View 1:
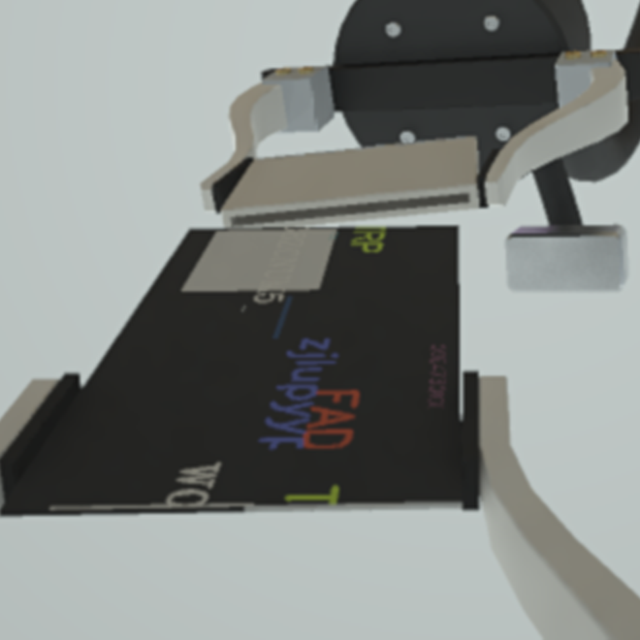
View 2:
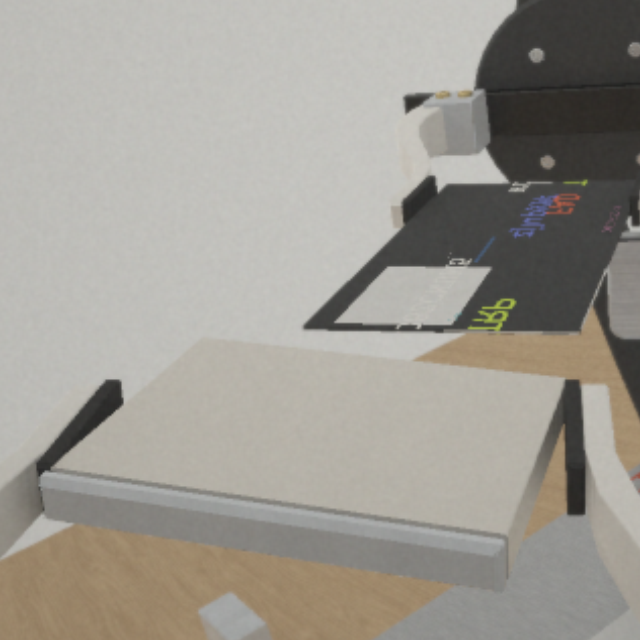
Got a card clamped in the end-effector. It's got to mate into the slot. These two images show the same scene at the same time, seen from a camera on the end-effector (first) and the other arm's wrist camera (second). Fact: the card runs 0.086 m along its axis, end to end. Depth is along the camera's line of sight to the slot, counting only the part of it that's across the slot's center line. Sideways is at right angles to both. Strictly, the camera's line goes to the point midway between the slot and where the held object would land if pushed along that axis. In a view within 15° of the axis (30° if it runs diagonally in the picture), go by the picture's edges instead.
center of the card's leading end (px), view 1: [324, 228]
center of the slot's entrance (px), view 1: [349, 209]
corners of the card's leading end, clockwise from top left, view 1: [196, 228], [452, 224], [452, 228], [196, 232]
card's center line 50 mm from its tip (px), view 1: [282, 354]
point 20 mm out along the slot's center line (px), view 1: [338, 244]
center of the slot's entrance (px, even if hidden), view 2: [378, 373]
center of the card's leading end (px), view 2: [435, 330]
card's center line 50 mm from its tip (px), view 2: [507, 232]
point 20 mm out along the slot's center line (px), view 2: [421, 316]
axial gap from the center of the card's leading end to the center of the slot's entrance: 28.9 mm
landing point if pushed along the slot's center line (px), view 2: [376, 415]
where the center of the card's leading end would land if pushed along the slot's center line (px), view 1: [342, 179]
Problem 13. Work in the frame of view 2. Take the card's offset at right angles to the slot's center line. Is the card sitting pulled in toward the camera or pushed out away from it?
Pushed out away from the camera, 6.5 mm.
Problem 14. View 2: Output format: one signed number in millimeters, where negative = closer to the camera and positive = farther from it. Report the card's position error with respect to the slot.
6.5
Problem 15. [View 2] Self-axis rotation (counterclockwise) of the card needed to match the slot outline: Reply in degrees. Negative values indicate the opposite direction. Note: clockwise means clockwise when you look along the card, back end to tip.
6
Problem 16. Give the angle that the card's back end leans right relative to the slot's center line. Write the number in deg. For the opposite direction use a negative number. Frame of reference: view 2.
1
